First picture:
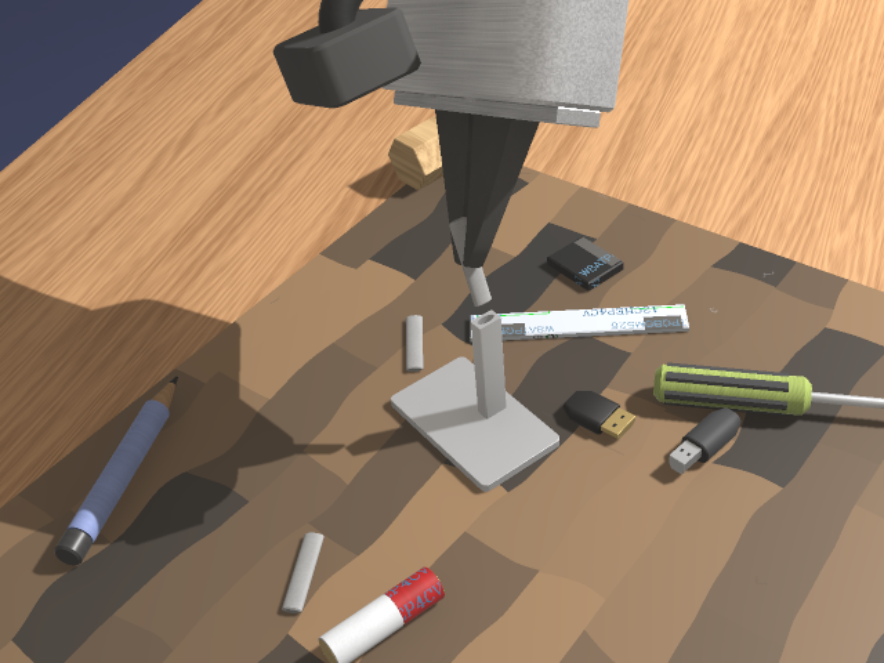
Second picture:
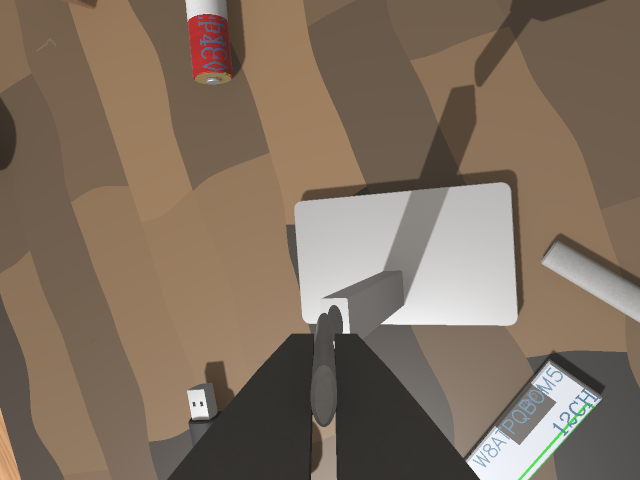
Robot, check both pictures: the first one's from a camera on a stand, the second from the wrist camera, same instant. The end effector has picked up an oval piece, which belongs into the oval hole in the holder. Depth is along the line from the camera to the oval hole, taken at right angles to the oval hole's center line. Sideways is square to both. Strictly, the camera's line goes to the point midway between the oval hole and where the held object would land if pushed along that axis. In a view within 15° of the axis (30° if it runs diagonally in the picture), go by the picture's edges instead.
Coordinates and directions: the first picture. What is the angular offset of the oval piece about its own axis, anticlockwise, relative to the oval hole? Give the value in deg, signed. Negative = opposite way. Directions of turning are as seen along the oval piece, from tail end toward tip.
-4

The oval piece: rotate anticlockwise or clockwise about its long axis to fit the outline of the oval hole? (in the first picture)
anticlockwise

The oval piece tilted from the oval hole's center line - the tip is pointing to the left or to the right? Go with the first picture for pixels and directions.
right

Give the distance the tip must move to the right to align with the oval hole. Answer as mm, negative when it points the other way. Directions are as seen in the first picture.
0.5

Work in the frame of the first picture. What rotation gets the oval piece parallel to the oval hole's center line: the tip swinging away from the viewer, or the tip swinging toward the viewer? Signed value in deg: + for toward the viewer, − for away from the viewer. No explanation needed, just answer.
-18

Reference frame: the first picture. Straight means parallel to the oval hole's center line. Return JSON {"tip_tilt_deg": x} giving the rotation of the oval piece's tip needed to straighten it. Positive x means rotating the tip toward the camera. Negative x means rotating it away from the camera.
{"tip_tilt_deg": -18}

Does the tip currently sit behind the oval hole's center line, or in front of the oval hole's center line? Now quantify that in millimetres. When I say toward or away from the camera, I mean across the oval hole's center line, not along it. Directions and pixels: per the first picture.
behind, 0.6 mm
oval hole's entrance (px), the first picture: (485, 319)
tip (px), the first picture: (483, 303)
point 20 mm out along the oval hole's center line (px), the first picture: (483, 282)
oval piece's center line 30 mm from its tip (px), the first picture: (463, 238)
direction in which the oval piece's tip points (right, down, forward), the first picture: [0.29, 0.88, 0.38]
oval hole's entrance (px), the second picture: (335, 323)
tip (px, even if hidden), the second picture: (324, 331)
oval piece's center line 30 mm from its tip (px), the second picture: (323, 377)
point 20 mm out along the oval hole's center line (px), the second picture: (297, 346)
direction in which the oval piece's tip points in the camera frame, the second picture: [0.00, -0.05, 1.00]
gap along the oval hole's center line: 8.5 mm
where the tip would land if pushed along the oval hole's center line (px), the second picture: (338, 323)
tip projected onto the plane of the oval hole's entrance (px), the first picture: (484, 318)
